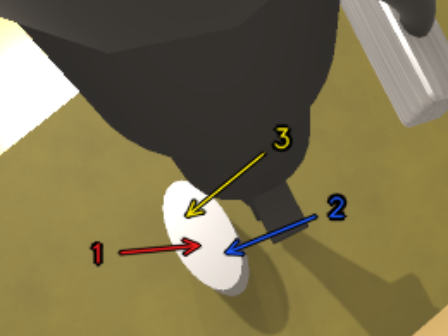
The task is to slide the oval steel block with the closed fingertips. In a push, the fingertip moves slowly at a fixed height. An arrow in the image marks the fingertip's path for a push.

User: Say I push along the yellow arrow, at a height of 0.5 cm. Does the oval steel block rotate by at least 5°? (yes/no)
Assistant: yes
